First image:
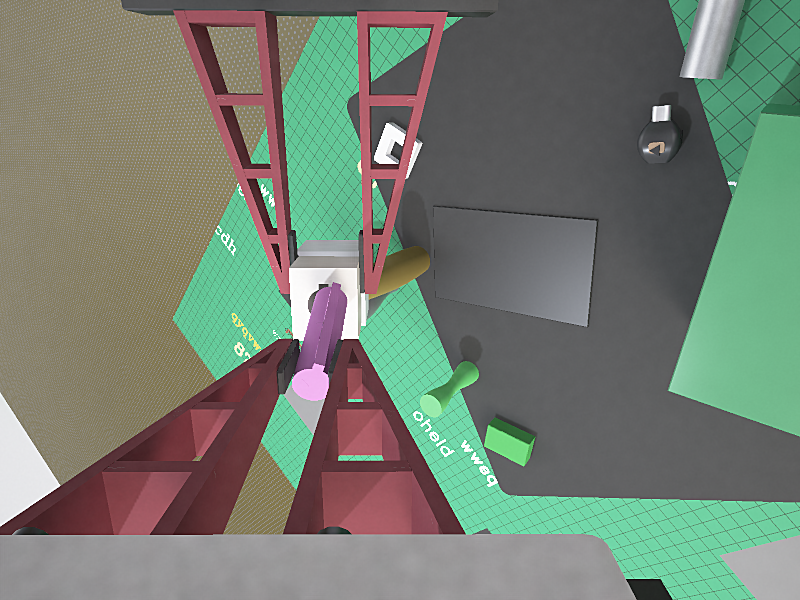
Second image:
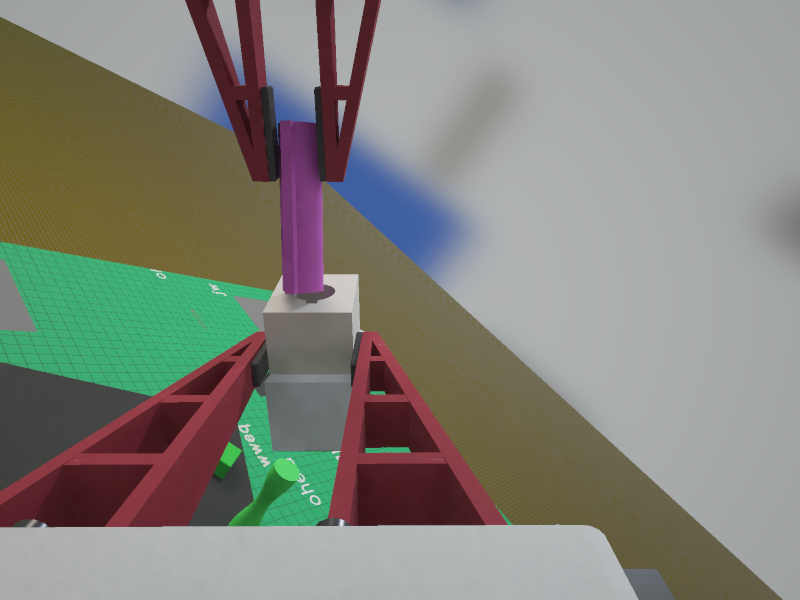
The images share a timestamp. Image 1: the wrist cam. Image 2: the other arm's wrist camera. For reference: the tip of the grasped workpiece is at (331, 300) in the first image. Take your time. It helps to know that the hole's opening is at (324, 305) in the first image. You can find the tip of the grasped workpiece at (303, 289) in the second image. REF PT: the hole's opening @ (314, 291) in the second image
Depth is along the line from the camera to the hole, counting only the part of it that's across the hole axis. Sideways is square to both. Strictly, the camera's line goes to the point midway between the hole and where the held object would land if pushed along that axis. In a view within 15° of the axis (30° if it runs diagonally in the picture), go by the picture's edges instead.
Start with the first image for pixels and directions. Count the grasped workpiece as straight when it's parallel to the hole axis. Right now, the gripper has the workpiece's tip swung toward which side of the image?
Left

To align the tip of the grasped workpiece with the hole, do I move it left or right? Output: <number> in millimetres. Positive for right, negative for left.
-1.7

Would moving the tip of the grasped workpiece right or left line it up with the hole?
Left

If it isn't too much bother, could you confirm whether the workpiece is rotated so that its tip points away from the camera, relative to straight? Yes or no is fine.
No

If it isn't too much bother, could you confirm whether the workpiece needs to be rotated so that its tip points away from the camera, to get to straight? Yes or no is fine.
Yes

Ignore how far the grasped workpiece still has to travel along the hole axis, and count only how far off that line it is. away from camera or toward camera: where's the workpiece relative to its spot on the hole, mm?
toward camera, 3.2 mm

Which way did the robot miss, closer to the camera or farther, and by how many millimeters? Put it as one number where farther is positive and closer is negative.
-3.2 mm

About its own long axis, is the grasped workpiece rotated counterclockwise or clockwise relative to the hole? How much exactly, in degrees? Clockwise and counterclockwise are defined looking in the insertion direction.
Clockwise, 19 degrees

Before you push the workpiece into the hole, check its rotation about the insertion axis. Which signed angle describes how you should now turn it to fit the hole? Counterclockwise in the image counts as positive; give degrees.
+19°

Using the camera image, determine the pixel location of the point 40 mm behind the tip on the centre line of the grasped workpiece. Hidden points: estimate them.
(315, 370)

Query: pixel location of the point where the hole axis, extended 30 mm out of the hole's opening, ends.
(311, 334)

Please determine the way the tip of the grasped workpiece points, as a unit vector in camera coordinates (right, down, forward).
[0.00, -0.52, 0.85]

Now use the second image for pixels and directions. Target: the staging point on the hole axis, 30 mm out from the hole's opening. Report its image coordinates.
(307, 192)

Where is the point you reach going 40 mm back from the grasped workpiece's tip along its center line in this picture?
(300, 149)

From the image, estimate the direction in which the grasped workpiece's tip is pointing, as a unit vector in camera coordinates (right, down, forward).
[-0.01, 0.98, 0.18]

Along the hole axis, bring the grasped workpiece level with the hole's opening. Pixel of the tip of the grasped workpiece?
(303, 294)

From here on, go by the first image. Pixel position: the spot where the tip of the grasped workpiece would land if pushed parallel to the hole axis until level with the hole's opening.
(331, 299)
